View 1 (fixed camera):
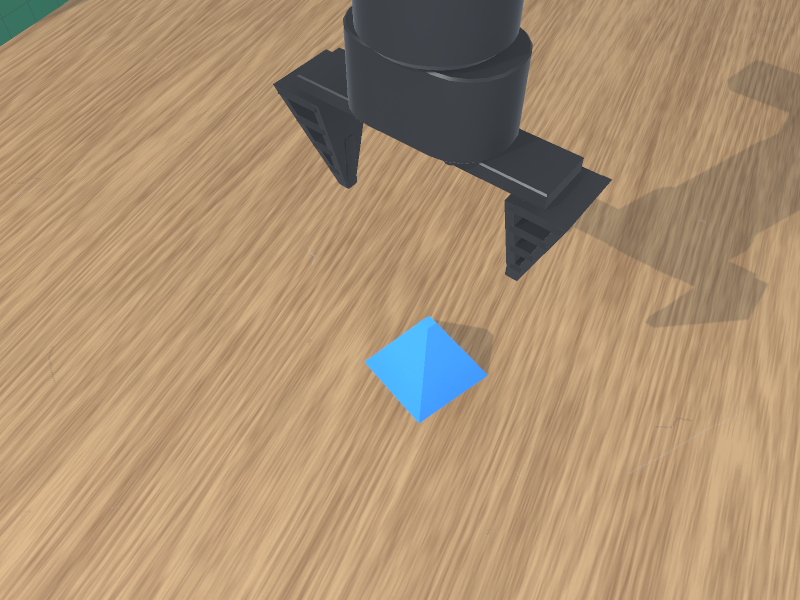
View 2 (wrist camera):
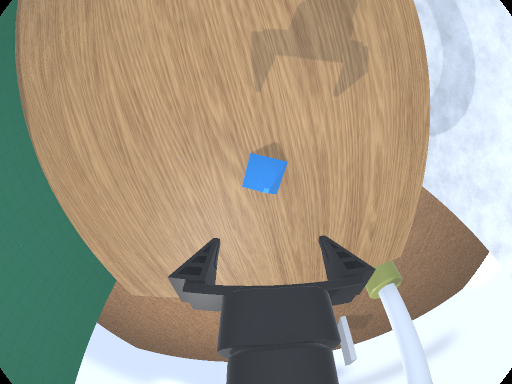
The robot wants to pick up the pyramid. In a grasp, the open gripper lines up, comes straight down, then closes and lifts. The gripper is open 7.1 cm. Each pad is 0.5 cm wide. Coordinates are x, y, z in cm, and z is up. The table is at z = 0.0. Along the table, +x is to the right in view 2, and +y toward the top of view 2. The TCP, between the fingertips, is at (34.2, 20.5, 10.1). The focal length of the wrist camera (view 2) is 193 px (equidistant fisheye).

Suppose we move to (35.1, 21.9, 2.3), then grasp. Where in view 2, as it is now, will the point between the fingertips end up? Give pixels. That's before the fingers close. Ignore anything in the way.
(274, 174)

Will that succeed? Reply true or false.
false
